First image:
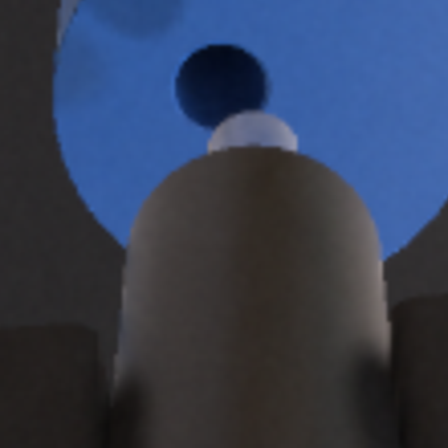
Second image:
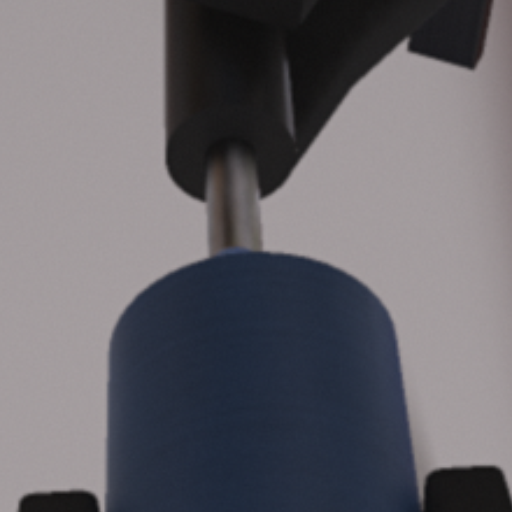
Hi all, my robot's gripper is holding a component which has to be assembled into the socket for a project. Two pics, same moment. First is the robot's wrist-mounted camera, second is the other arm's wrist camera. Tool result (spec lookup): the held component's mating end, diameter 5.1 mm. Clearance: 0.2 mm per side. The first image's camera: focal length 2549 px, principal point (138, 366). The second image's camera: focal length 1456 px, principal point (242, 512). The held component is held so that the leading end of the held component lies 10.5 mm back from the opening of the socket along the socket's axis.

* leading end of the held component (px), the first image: (253, 152)
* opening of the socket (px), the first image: (220, 88)
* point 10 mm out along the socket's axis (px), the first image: (224, 152)
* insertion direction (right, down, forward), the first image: [0.00, -0.45, 0.89]
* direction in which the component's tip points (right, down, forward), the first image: [0.04, -0.45, 0.89]
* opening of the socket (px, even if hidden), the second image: (241, 336)
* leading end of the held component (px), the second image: (236, 266)
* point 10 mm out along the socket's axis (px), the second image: (237, 257)
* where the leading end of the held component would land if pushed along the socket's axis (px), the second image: (240, 349)
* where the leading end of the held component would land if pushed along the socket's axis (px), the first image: (246, 85)
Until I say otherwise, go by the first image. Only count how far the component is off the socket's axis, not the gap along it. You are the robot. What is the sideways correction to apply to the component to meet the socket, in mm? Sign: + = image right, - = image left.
-2 mm
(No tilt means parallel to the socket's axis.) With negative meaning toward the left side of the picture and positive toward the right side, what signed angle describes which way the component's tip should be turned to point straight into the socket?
-2°
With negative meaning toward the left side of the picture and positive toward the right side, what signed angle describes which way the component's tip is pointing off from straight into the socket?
+2°
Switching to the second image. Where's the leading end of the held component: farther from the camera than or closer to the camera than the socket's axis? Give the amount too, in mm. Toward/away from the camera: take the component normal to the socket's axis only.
2 mm farther
